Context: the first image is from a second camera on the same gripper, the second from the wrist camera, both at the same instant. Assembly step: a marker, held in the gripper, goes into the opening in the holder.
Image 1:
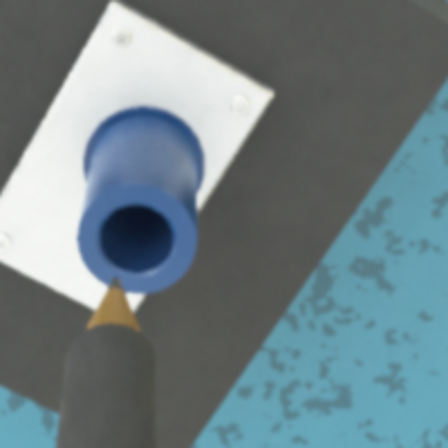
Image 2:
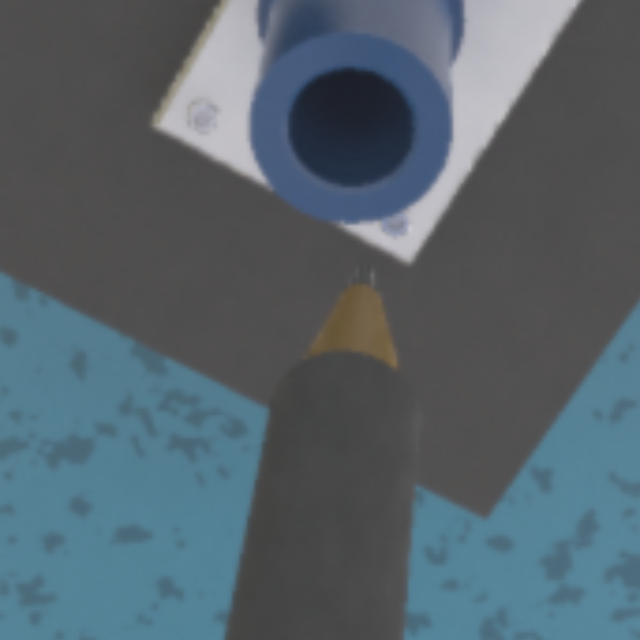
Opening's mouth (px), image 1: (136, 240)
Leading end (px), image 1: (116, 280)
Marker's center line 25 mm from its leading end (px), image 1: (112, 342)
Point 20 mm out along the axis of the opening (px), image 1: (132, 283)
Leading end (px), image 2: (365, 269)
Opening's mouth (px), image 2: (350, 130)
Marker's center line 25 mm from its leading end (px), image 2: (350, 380)
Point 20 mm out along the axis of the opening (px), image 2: (344, 194)
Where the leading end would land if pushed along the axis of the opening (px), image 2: (371, 169)
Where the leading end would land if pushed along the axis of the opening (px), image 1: (124, 217)
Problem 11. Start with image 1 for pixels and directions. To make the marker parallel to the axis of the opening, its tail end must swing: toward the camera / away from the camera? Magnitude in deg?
Away, 2 degrees
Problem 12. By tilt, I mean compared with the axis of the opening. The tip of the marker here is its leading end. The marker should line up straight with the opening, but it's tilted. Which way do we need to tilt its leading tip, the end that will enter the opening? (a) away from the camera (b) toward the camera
b
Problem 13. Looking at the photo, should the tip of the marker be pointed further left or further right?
It should be pointed further right.
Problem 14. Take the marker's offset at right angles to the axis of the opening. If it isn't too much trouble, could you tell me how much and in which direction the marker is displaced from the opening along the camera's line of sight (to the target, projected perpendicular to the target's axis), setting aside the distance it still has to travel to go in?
4.7 mm toward the camera
